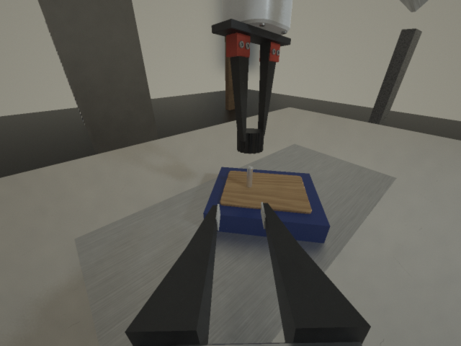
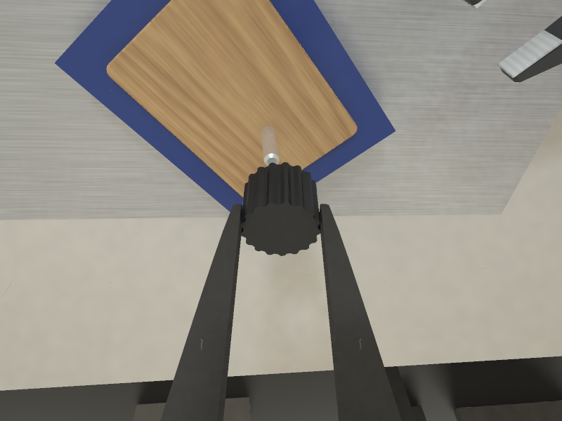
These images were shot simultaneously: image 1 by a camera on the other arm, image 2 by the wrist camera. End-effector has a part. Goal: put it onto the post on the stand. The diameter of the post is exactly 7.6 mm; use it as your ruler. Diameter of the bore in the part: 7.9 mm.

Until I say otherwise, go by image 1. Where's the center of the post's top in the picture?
(250, 166)
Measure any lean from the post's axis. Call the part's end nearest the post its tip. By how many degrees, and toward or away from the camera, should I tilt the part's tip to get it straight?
7 degrees, away from the camera.
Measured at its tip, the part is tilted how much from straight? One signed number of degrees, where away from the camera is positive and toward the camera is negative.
-7°
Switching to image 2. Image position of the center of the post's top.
(271, 161)
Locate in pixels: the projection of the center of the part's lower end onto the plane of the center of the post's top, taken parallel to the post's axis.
(276, 161)
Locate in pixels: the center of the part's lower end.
(280, 190)
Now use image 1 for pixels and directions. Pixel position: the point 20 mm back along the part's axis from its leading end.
(250, 133)
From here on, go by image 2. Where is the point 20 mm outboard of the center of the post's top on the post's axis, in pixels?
(274, 186)
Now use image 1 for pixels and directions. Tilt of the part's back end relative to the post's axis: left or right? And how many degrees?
Left, 1°
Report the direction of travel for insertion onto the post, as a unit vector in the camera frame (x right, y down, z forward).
[-0.01, 0.86, 0.51]
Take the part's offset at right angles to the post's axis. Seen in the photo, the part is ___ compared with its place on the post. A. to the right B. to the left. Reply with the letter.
B
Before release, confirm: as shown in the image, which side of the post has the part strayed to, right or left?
Left
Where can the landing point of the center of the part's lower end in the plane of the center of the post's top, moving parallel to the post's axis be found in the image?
(248, 167)
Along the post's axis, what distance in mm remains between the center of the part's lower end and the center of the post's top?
23.5 mm
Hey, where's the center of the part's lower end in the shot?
(249, 150)
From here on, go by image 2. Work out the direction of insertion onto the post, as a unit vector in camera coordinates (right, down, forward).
[-0.08, -0.63, 0.77]
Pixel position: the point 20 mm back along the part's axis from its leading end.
(280, 224)
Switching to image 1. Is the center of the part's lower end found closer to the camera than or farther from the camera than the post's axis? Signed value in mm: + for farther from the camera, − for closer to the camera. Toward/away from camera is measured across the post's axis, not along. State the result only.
-1.6
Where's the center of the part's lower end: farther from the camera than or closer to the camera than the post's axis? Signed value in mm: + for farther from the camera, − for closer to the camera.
-1.6
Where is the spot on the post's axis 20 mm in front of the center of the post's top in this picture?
(251, 152)
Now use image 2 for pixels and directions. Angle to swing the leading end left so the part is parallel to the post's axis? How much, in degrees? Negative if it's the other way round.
+5
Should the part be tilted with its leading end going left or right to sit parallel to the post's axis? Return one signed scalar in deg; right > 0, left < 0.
-5
